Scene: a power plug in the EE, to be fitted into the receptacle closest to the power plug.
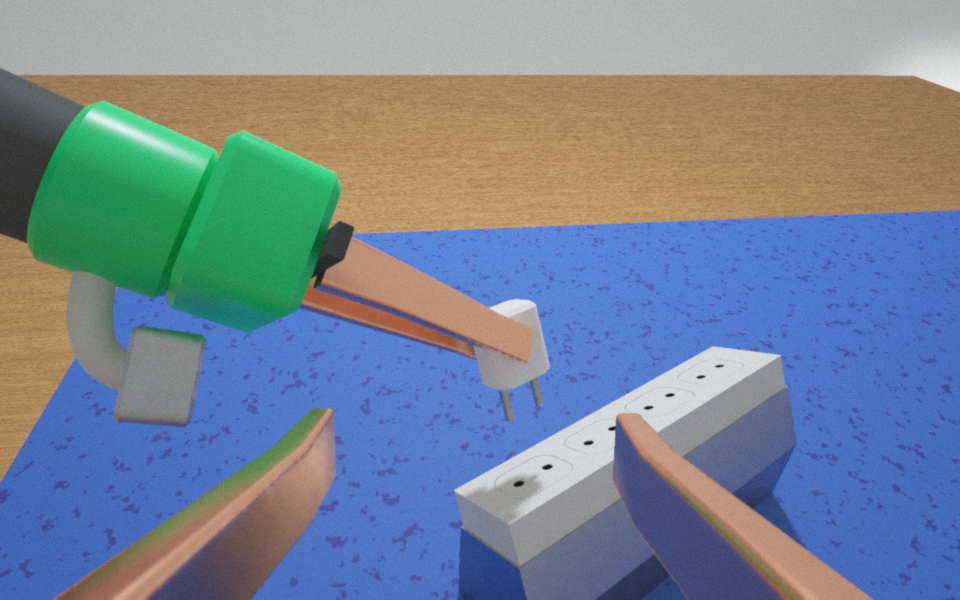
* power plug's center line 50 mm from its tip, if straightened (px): [502, 318]
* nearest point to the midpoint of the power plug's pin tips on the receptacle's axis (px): [518, 415]
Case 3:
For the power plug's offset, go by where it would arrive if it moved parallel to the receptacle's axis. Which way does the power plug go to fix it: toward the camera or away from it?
Toward the camera, 2.6 mm.
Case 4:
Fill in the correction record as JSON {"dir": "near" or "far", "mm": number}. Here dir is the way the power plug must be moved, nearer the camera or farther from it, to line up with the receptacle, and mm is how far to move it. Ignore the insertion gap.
{"dir": "near", "mm": 2.6}
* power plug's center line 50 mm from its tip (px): [502, 318]
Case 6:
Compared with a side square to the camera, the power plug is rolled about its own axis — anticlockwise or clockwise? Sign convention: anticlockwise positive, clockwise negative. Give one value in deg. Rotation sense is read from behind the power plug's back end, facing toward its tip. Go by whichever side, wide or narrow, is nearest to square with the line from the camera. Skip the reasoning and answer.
32
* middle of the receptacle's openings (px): [533, 475]
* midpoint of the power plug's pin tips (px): [525, 412]
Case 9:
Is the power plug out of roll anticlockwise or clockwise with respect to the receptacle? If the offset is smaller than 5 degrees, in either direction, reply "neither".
neither
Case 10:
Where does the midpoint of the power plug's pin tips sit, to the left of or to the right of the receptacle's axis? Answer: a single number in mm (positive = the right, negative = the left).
3.5
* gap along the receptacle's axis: 33.4 mm
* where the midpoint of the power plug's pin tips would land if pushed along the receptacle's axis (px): [539, 471]
